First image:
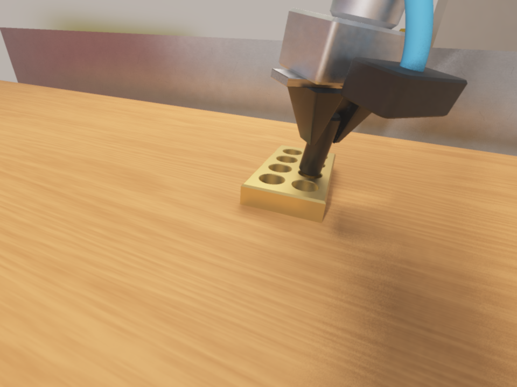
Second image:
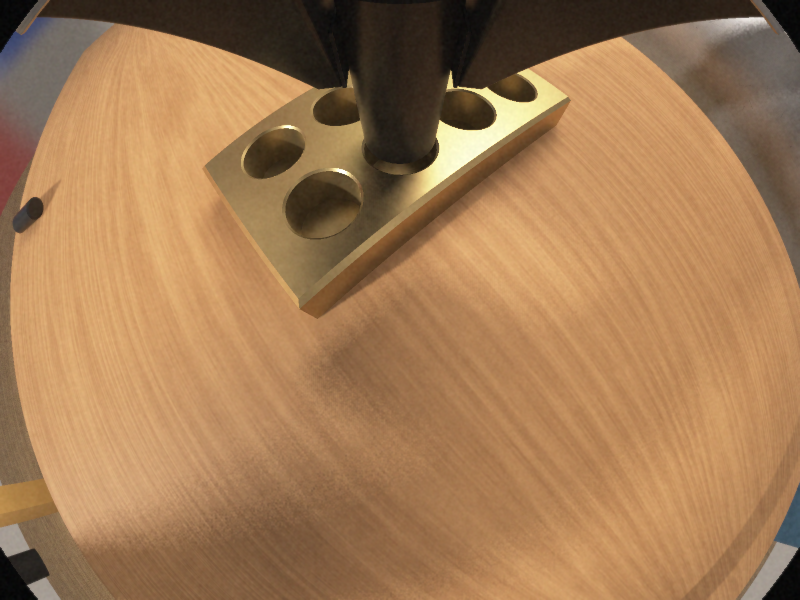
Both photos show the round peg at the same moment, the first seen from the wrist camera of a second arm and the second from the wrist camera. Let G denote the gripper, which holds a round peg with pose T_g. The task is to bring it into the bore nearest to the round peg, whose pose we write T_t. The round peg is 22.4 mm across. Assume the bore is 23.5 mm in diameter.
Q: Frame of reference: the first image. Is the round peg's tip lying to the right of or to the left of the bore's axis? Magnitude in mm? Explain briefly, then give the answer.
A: Lower end at [309, 170], bore at [310, 173]
Gap along the axis ≈ 2.1 mm
Pushed straight in, it lands at [308, 172]
Its miss has a component of 1.5 px to the left
Scale that way ≈ 1.01 px/mm
Offset = 1.5 / 1.01 = 1.5 mm
Final answer: left, 1.5 mm
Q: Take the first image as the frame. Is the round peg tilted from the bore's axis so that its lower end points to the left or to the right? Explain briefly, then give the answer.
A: Lower end at [309, 170]
30 mm back along its center line: [318, 144]
If it were straight, that would be at [314, 141]
The difference has a component of 4.7 px to the right
At about 1.08 px/mm, that's 4.7 / 1.08 = 4.4 mm
Its back end leans asin(4.4 / 30) = 8° that way, so its lower end points to the left
Final answer: left
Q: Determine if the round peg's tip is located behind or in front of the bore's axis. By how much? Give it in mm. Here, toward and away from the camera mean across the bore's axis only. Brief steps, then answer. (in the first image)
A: The first image: lower end at [309, 170], bore at [310, 173]
The second image: lower end at [400, 136], bore at [400, 145]
Let g be the gap along the axis, d the offset away from the first image's camera, and s the offset to the right in the first image
s ≈ -1.5 mm
In the first image it looks 2.4 mm out along the axis: 0.93 g + 0.36 d = 2.4
In the second image it looks -0.1 mm across the axis (right is positive): 0.68 d + 0.73 s = -0.1
Solving: g = 2.0 mm, d = 1.5 mm
Final answer: behind, 1.5 mm
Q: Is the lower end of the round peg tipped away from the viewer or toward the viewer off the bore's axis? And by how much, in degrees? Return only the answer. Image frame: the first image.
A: away, 9°
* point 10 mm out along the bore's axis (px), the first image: [311, 164]
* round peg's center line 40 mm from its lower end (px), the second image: [400, 43]
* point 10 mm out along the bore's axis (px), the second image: [400, 123]
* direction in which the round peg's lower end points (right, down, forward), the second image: [0.00, 0.00, 1.00]
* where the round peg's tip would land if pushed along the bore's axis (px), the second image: [400, 140]
